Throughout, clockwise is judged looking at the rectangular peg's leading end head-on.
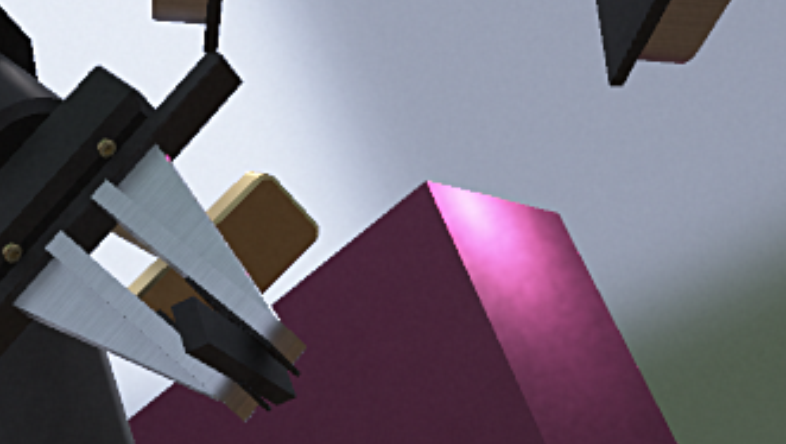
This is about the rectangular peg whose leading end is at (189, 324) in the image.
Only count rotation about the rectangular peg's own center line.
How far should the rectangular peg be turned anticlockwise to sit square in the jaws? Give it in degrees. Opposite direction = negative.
29
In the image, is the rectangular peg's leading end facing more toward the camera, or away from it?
Toward
